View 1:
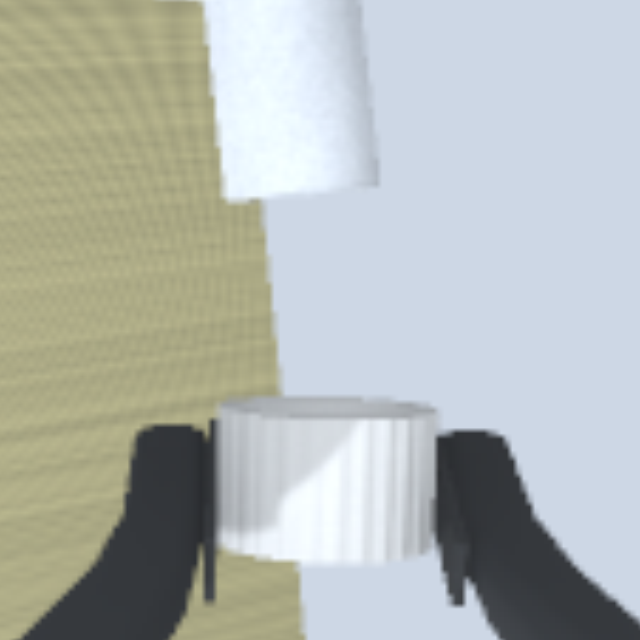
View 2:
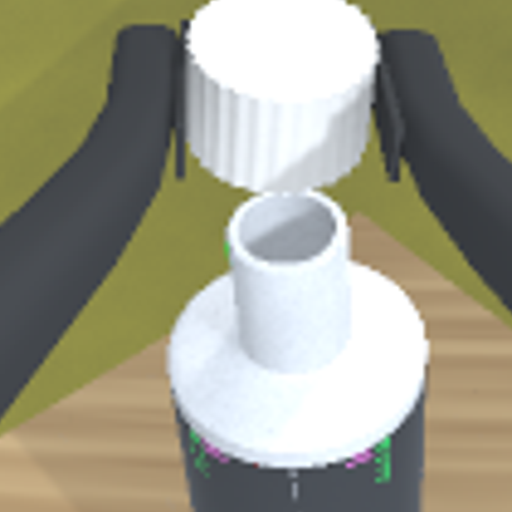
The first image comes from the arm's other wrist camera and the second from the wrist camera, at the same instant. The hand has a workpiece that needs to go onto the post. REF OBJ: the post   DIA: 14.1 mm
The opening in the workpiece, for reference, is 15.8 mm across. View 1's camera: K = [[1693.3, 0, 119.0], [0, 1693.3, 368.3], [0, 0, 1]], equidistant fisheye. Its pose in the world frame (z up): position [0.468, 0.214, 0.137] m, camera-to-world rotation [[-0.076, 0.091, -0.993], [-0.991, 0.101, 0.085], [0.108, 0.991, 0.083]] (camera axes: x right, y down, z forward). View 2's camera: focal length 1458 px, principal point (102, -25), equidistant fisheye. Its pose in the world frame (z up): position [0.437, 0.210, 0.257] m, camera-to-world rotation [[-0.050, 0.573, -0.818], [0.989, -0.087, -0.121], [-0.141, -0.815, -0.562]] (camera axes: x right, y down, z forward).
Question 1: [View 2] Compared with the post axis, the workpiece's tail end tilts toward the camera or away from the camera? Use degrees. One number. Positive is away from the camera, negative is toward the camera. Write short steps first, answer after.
Leading end at (276, 130)
10 mm back along its center line: (281, 56)
If it were straight, that would be at (269, 56)
The difference has a component of 0.5 px toward the camera
At about 6.14 px/mm, that's 0.5 / 6.14 = 0.1 mm
Its tail end leans asin(0.1 / 10) = 1° that way, so its leading end points away from the camera
So: -1

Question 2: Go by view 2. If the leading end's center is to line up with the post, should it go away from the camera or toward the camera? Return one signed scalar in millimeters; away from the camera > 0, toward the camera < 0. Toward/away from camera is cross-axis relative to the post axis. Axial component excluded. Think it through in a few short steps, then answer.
View 2: leading end at (276, 130), post at (287, 228)
View 1: leading end at (328, 407), post at (303, 194)
Let g be the gap along the axis, d the offset away from view 2's camera, and s the offset to the right in view 2
s ≈ -0.3 mm
In view 2 it looks 10.3 mm out along the axis: 0.71 g + 0.71 d = 10.3
In view 1 it looks 18.8 mm out along the axis: 1.0 g + 0.01 d = 18.8
Solving: g = 18.8 mm, d = -4.3 mm
So: +4.3

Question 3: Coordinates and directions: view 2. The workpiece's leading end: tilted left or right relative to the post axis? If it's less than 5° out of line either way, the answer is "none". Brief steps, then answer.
Leading end at (276, 130)
10 mm back along its center line: (281, 56)
If it were straight, that would be at (269, 56)
The difference has a component of 12.1 px right
At about 9.82 px/mm, that's 12.1 / 9.82 = 1.2 mm
Its tail end leans asin(1.2 / 10) = 7° that way, so its leading end points left
So: Left
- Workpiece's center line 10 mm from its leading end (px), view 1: (325, 519)
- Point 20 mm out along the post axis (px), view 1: (325, 414)
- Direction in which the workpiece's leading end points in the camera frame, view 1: [0.02, -1.00, -0.09]
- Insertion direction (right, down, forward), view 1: [-0.11, -0.99, -0.08]
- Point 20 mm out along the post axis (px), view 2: (275, 95)
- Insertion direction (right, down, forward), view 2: [0.14, 0.81, 0.56]
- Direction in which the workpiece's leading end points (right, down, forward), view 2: [0.02, 0.82, 0.58]
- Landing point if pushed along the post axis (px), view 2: (287, 255)
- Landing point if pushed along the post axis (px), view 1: (306, 193)
